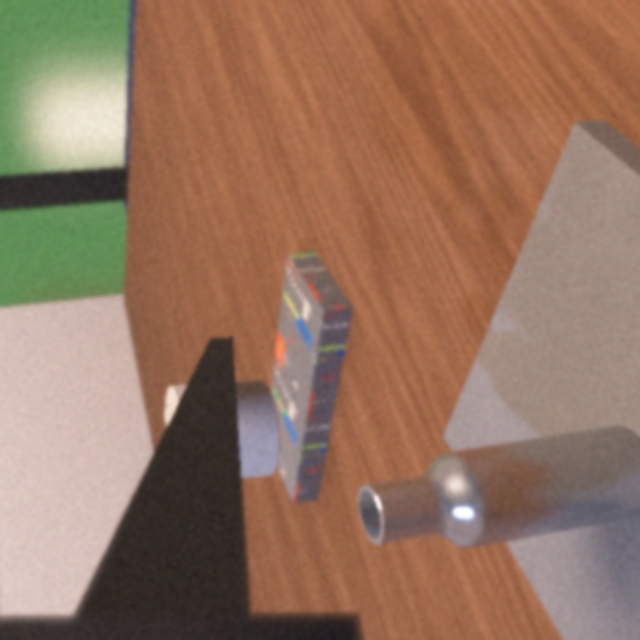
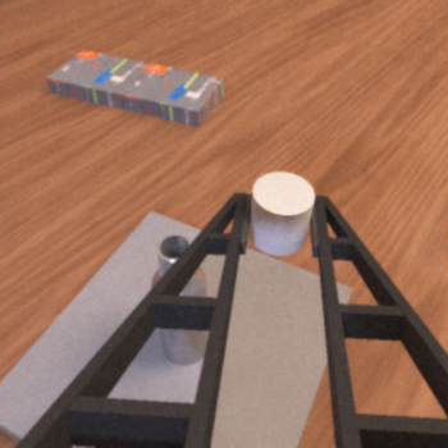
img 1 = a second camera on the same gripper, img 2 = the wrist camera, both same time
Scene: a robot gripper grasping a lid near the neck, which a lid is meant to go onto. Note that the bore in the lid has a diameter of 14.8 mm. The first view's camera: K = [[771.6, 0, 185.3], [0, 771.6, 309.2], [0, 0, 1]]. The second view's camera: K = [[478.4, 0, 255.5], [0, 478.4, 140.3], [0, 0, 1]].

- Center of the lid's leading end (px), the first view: (265, 427)
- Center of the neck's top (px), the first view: (369, 514)
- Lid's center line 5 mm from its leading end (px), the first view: (239, 429)
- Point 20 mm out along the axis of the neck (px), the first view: (288, 528)
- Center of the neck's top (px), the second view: (174, 246)
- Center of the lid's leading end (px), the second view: (277, 233)
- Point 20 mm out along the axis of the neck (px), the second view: (170, 210)
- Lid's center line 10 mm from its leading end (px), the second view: (280, 210)
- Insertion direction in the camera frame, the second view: [-0.03, 0.79, 0.62]
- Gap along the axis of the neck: 31.6 mm
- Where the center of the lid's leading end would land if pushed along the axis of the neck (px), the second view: (272, 293)
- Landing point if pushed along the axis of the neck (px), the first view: (419, 404)
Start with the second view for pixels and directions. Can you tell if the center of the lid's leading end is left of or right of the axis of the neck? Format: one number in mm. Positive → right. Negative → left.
35.2
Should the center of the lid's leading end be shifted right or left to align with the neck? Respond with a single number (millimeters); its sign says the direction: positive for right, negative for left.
-35.2
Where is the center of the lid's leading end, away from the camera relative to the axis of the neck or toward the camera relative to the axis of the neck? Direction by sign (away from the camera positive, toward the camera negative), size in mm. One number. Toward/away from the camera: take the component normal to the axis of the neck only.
-23.2
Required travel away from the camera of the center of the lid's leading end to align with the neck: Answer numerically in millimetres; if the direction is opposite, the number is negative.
23.2
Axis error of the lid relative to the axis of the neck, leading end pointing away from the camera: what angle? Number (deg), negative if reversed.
-1
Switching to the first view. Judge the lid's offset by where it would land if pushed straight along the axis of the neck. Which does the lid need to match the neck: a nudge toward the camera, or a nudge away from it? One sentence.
It needs a nudge away from the camera.
